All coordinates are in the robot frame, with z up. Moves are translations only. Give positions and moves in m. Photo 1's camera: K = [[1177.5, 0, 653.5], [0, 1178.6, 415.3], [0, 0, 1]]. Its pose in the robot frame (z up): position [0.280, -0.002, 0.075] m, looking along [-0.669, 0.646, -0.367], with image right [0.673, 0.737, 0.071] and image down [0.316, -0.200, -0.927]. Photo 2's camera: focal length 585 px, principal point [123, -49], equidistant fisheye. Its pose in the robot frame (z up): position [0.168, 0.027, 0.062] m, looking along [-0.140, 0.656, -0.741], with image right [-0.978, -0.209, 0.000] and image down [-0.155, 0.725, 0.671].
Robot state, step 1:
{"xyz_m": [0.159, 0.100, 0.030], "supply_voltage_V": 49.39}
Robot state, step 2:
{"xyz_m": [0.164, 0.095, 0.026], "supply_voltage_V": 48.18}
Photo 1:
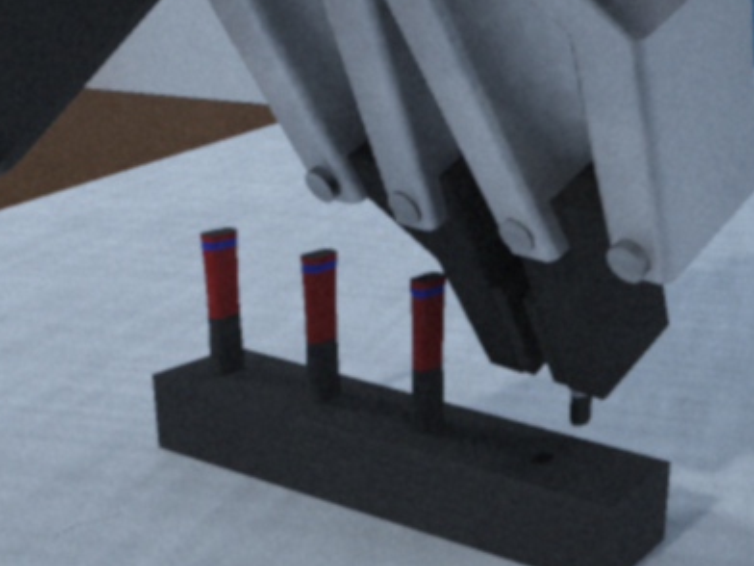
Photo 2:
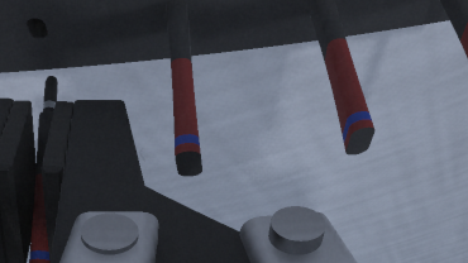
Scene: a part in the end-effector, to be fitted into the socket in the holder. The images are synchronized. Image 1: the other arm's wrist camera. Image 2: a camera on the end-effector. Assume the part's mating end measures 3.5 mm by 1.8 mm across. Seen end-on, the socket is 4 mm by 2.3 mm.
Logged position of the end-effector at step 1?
[0.159, 0.100, 0.030]
